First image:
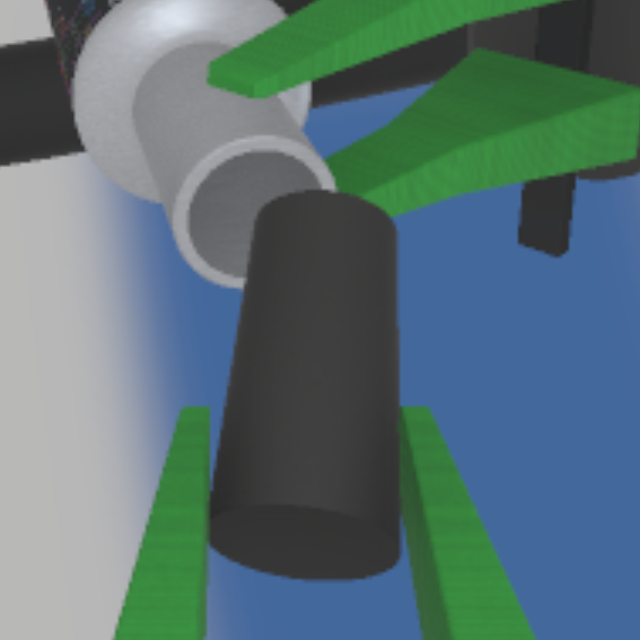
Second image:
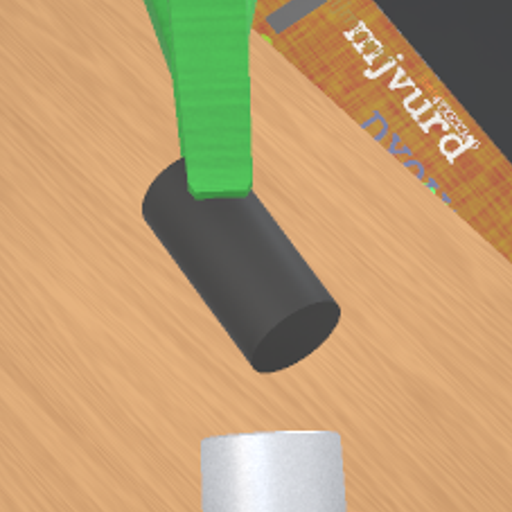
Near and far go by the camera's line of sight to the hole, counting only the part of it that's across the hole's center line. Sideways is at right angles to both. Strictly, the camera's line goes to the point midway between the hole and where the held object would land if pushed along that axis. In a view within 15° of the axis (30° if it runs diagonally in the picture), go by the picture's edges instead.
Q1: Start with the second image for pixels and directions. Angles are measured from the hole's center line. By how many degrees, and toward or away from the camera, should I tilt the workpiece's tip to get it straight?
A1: 18 degrees, away from the camera.
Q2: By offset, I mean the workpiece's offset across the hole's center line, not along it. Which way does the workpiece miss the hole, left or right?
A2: right
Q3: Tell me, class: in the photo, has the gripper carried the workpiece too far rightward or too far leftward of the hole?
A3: It has carried it too far rightward.
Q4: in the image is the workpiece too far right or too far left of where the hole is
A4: too far right
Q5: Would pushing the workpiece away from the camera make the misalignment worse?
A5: No
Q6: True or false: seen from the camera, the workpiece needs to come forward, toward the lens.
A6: False
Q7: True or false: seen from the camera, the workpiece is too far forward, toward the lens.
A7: True
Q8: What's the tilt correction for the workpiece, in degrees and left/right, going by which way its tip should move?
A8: 29° left
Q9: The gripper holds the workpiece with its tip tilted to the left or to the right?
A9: The tip is tilted to the right.
